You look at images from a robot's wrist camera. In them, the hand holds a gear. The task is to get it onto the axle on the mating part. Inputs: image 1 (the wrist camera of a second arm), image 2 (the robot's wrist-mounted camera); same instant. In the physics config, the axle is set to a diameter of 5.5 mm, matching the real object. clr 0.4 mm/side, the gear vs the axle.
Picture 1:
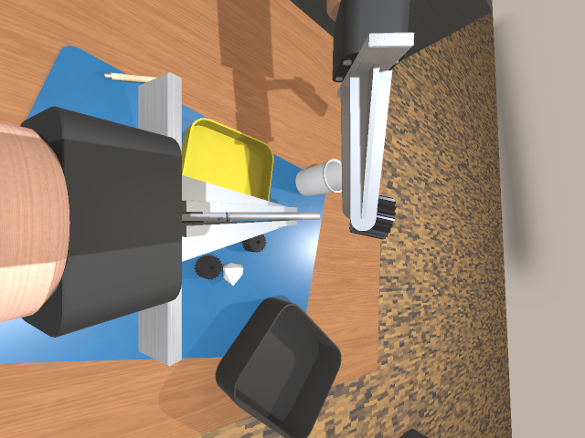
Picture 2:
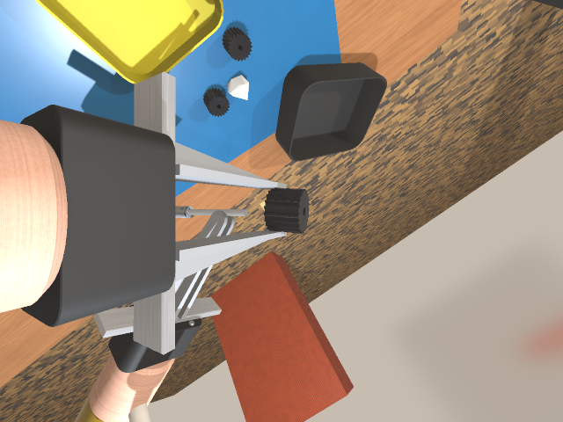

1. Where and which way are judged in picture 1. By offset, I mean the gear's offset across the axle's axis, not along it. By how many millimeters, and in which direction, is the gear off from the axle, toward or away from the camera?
2.5 mm away from the camera
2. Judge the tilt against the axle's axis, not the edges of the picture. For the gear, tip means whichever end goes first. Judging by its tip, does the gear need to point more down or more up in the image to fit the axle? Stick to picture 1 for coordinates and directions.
down
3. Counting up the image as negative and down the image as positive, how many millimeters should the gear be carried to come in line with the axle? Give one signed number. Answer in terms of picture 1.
+3.2 mm
